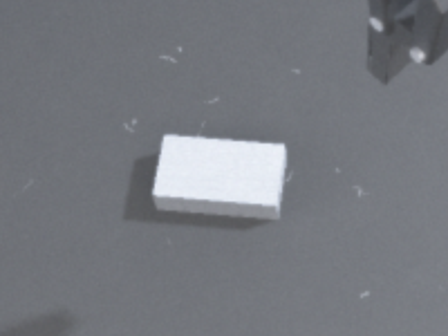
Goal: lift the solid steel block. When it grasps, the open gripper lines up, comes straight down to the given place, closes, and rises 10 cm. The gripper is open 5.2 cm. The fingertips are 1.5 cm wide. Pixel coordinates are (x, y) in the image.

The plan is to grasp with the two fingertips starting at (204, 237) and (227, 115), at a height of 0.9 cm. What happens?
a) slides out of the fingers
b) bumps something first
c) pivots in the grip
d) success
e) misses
d
